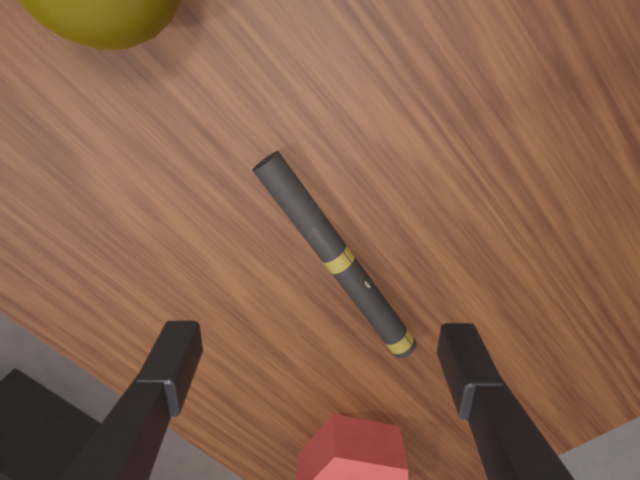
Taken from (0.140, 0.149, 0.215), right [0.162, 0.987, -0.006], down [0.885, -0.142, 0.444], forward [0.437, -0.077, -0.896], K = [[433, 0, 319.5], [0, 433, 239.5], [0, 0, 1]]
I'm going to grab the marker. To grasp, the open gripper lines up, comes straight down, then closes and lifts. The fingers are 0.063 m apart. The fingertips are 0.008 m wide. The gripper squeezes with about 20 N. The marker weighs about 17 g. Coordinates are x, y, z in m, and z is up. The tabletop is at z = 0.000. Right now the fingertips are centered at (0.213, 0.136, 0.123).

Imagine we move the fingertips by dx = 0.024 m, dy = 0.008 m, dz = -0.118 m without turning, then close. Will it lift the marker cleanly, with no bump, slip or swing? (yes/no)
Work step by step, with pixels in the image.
Open fingertips: (284, 227) and (402, 228)
Their height above the table: 0.005 m
Way in: clear.
The fingers overlap it by 0.011 m from their tips.
Width at the pads: 0.022 m
Once gripped, the pads press on it head-on.
Weight: about 17 g
Center of mass: (342, 263), 0.026 m horizontally from the middle of where it's gripped
The pads can hold that.
Answer: yes
